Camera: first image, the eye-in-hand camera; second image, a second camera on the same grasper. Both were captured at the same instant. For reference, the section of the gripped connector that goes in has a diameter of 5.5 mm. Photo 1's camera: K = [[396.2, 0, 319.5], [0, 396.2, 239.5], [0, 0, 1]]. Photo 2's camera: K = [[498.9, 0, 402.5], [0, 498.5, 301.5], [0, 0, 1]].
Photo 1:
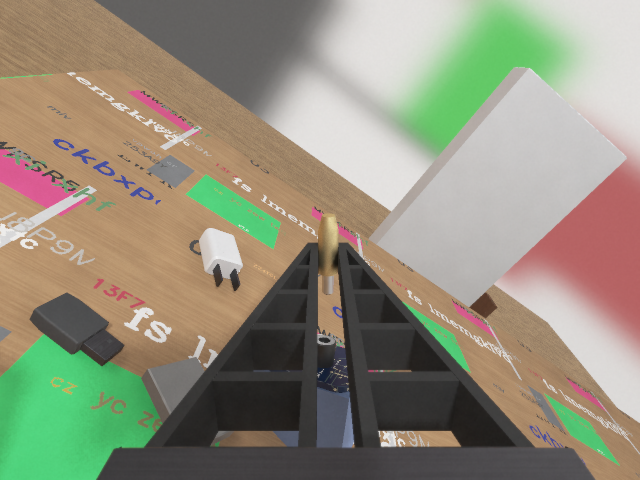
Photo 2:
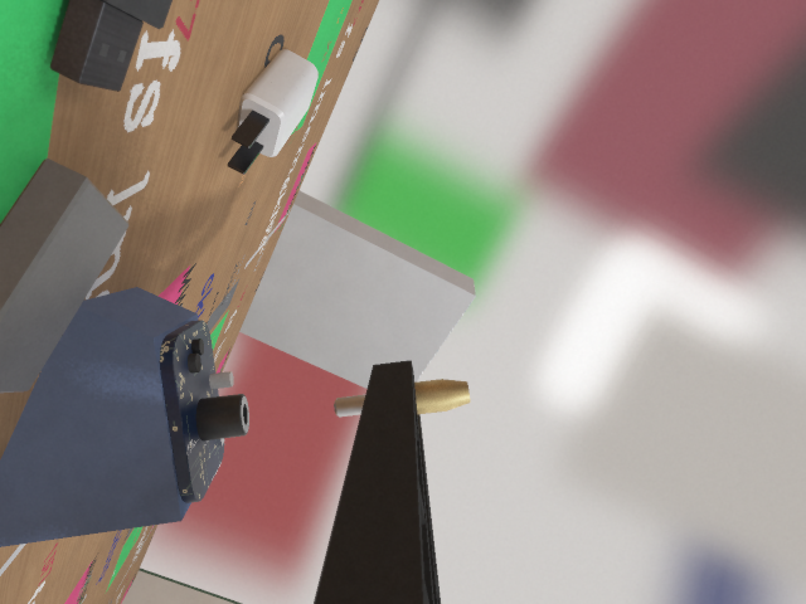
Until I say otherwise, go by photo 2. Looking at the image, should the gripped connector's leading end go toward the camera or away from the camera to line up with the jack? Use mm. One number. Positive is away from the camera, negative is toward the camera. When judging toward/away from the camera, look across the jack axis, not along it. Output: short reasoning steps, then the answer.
Photo 2: tip at (335, 407), jack at (245, 414)
Photo 1: tip at (327, 293), jack at (324, 340)
Let g be the gap along the axis, d the offset away from photo 2's camera, and s the offset downward in photo 2
s ≈ 1.2 mm
In photo 2 it looks 24.9 mm out along the axis: 0.98 g + 0.2 d = 24.9
In photo 1 it looks -1.3 mm across the axis (right is positive): 0.59 d + 0.81 s = -1.3
Solving: g = 26.2 mm, d = -3.9 mm
=> 3.9
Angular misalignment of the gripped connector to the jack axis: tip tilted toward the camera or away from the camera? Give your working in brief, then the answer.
If it were straight, the gripped connector would be seen about 88° from end-on
It's seen about 78° from end-on
Its tail end leans 88 - 78 = 10° toward the camera, so its tip points away from the camera
=> away
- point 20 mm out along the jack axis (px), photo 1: (329, 302)
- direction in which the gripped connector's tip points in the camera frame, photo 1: [0.00, 0.94, 0.35]
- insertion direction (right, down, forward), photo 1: [-0.11, 0.97, 0.22]
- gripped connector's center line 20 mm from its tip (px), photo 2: (404, 399)
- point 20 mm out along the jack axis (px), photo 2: (314, 405)
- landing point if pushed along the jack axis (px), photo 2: (242, 419)
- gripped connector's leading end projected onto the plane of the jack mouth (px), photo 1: (321, 343)
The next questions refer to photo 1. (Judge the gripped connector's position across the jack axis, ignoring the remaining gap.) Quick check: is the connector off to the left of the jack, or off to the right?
It's off to the left.
